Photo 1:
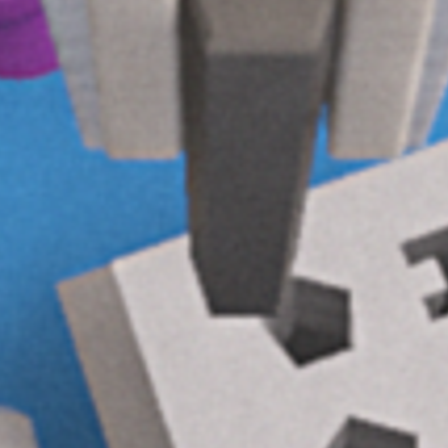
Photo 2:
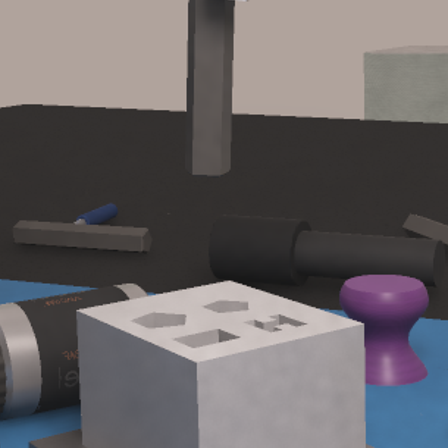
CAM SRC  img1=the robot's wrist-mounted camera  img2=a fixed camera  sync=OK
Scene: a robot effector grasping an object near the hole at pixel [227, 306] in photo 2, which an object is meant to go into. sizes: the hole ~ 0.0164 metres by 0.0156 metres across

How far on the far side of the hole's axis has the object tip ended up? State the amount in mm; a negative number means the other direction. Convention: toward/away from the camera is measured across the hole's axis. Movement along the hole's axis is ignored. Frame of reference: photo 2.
8.2

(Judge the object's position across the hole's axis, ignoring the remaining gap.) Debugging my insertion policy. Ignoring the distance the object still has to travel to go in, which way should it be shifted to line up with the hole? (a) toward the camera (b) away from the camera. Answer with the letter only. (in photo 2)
a

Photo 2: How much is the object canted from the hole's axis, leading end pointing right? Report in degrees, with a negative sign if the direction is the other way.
-3

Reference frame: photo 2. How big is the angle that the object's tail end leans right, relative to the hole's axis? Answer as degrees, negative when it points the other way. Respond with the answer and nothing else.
3

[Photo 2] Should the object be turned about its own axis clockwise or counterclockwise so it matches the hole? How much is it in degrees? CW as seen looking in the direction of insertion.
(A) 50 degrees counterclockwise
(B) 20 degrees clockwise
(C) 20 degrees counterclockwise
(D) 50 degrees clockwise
C

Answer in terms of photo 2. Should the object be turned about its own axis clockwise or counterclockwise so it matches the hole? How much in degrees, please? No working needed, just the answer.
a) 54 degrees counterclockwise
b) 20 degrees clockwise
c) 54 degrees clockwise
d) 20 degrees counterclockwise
d

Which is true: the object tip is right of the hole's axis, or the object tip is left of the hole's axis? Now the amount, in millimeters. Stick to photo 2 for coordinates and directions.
Left, 5.5 mm
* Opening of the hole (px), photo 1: [311, 320]
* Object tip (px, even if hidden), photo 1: [242, 274]
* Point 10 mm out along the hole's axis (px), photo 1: [310, 306]
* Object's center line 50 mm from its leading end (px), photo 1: [251, 145]
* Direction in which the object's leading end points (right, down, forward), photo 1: [0.00, 0.39, 0.92]
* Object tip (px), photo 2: [207, 173]
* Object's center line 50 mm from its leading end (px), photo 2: [210, 24]
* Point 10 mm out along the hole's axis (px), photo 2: [226, 277]
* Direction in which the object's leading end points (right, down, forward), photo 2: [-0.01, 0.98, 0.20]
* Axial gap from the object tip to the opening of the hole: 43.8 mm
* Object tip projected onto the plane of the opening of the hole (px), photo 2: [210, 300]
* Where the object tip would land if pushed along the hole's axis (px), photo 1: [255, 340]

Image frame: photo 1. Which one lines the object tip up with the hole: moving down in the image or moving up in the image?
Up

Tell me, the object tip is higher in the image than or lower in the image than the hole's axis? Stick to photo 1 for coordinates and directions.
Lower
